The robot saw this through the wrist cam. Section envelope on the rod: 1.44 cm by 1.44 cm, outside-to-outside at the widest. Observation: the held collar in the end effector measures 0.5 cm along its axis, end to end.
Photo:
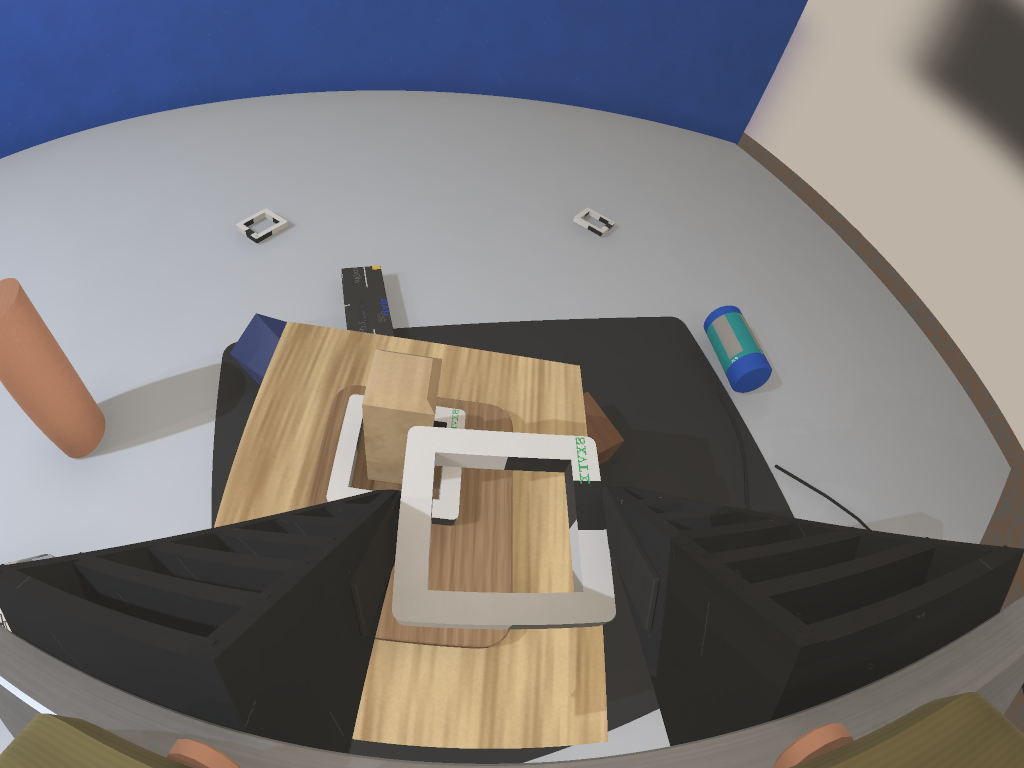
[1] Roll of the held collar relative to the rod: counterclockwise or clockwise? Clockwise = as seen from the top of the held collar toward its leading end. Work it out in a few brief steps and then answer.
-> Across its leading end, its midline runs from (401, 525) to (597, 532)
Matched to the rod, that would run from (401, 522) to (597, 534)
So it's rolled about 2° counterclockwise
Answer: Counterclockwise
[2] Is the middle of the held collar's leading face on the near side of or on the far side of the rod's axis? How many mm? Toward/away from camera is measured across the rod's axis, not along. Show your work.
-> Leading end at (501, 531), rod at (404, 374)
Gap along the axis ≈ 2.3 mm
Pushed straight on, it lands at (498, 535)
Its miss has a component of 137.3 px to the near side
Scale that way ≈ 4.78 px/mm
Offset = 137.3 / 4.78 = 28.7 mm
Answer: Near side, 28.7 mm
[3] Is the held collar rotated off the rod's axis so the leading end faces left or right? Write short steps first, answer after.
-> Leading end at (501, 531)
10 mm back along its center line: (510, 508)
If it were straight, that would be at (515, 508)
The difference has a component of 5.2 px left
At about 6.85 px/mm, that's 5.2 / 6.85 = 0.8 mm
Its top leans asin(0.8 / 10) = 5° that way, so its leading end points right
Answer: Right
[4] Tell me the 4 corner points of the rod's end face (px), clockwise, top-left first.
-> (383, 351), (432, 358), (426, 399), (373, 391)
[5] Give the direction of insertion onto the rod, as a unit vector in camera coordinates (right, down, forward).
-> [-0.23, 0.60, 0.76]
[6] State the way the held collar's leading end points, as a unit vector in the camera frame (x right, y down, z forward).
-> [-0.16, 0.61, 0.77]
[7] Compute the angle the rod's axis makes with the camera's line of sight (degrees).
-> 38°
